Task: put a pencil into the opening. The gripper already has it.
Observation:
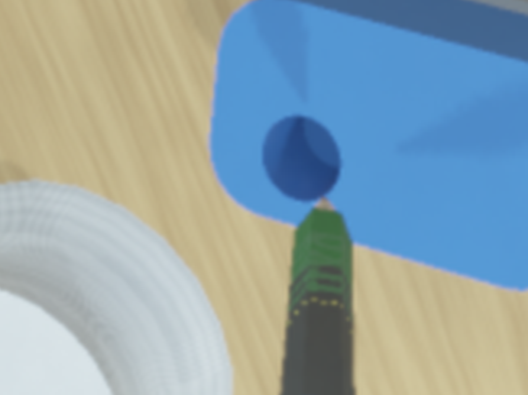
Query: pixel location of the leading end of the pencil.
[324, 199]
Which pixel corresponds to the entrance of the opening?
[301, 159]
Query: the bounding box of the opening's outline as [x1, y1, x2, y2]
[261, 115, 341, 201]
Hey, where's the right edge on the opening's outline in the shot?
[341, 163]
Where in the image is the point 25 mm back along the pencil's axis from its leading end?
[322, 244]
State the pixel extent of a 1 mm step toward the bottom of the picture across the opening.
5.3
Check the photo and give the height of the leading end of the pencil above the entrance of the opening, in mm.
19.2
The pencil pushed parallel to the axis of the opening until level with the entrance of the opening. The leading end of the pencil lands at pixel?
[359, 168]
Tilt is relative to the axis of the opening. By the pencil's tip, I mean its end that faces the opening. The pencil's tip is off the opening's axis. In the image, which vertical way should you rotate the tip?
Up
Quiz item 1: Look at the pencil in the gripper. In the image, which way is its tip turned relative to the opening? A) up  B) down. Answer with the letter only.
B
